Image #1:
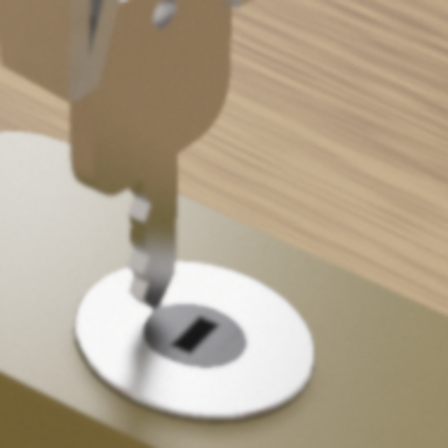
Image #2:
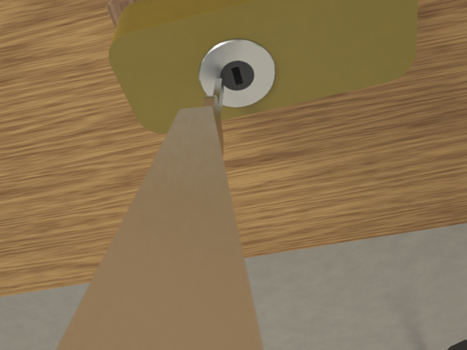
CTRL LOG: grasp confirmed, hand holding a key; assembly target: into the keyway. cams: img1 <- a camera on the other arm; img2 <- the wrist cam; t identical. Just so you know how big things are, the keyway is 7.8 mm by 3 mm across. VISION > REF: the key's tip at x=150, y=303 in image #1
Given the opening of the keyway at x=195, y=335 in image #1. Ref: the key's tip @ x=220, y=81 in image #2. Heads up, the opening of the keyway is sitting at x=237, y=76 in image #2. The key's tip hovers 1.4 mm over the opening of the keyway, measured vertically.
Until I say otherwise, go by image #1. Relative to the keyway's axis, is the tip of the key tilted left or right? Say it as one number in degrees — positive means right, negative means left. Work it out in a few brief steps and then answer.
Tip at x=150, y=303
30 mm back along its center line: x=152, y=97
If it were straight, that would be at x=188, y=101
The difference has a component of 36.2 px left
At about 8.56 px/mm, that's 36.2 / 8.56 = 4.2 mm
Its rear end leans asin(4.2 / 30) = 8° that way, so its tip points right
=> 8
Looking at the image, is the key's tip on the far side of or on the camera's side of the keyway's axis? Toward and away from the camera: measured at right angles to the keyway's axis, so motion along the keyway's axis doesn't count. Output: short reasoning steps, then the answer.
Image #1: tip at x=150, y=303, keyway at x=195, y=335
Image #2: tip at x=220, y=81, keyway at x=237, y=76
Let g be the gap along the axis, d the offset away from image #1's camera, and s the offset to the right in image #1
s ≈ -6.1 mm
In image #1 it looks 2.8 mm out along the axis: 0.79 g + 0.61 d + 0.01 s = 2.8
In image #2 it looks 1.3 mm out along the axis: 0.52 g - 0.74 d - 0.44 s = 1.3
Solving: g = 1.4 mm, d = 2.9 mm
=> Far side
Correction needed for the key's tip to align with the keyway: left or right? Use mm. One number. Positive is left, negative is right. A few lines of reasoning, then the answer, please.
Tip at x=150, y=303, keyway at x=195, y=335
Gap along the axis ≈ 1.4 mm
Pushed straight in, it lands at x=148, y=311
Its miss has a component of 49.7 px left
Scale that way ≈ 8.12 px/mm
Offset = 49.7 / 8.12 = 6.1 mm
=> -6.1
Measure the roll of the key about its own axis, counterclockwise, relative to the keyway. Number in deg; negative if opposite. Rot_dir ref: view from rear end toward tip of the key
-9
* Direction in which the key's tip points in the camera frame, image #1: [0.05, 0.82, 0.58]
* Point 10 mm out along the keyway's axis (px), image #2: x=238, y=90
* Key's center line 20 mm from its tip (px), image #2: x=216, y=115
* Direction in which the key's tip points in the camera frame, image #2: [0.06, -0.75, 0.66]
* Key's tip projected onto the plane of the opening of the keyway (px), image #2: x=220, y=79
